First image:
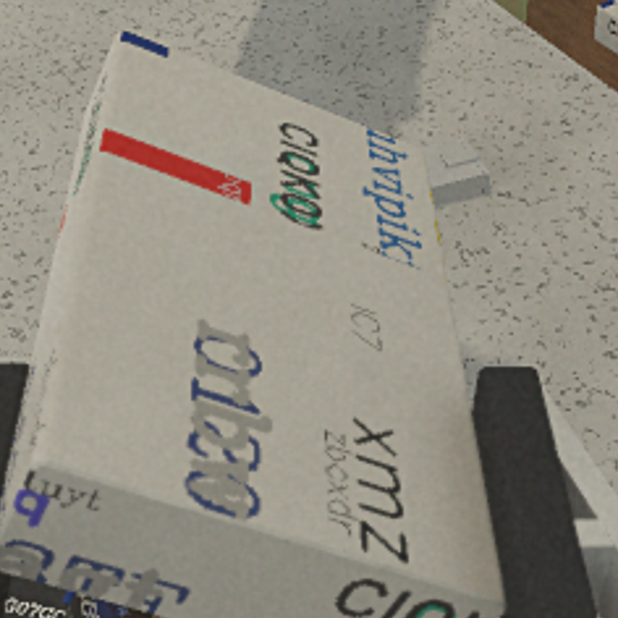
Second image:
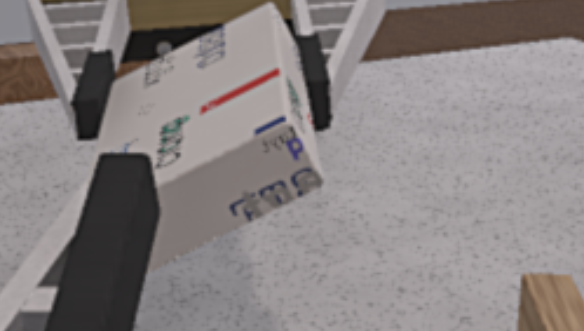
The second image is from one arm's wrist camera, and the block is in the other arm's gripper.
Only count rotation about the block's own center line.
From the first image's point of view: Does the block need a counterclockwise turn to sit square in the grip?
Yes
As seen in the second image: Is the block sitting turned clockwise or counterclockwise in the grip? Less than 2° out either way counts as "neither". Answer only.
Counterclockwise
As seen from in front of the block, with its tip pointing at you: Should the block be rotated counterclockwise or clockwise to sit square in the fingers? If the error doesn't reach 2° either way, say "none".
Clockwise
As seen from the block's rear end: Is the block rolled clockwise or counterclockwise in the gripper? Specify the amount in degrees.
Clockwise, 23.3°
